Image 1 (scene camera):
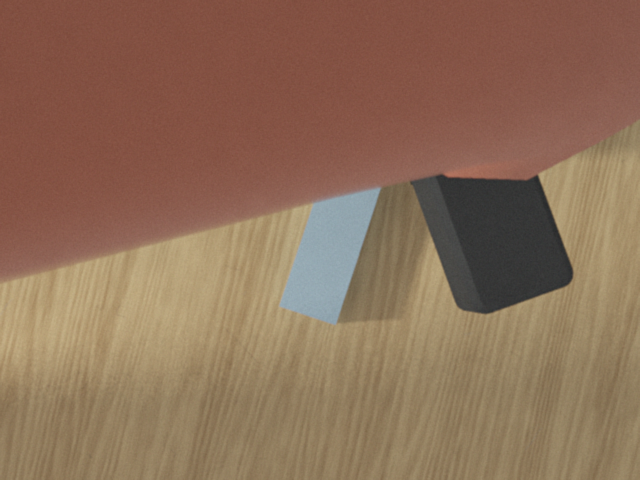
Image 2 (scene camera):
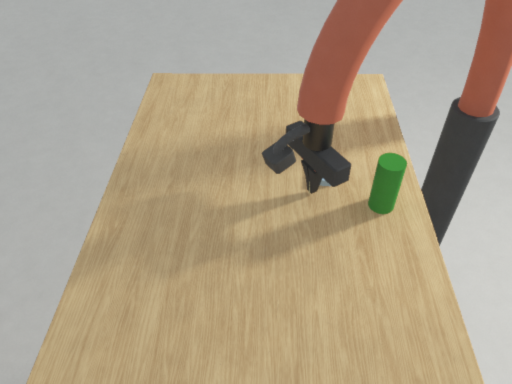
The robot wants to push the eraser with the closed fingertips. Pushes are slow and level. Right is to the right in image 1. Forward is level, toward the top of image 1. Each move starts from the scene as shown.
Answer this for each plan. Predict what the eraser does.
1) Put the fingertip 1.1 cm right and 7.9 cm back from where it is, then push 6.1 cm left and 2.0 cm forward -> It slides, and turns clockwise by about 40° (seen from above).
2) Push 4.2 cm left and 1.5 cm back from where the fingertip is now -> It slides, and turns counterclockwise by about 30° (seen from above).
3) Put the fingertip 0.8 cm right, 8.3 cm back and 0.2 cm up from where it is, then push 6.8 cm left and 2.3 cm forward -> It slides, and turns clockwise by about 45° (seen from above).
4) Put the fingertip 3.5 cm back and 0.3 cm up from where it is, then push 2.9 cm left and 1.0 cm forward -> It slides, and turns counterclockwise by about 30° (seen from above).
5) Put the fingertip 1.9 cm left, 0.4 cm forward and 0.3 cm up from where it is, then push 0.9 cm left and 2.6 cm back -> It slides along with almost no turn.
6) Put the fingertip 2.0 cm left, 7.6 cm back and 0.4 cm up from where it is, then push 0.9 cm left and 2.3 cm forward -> It slides, and turns clockwise by about 20° (seen from above).
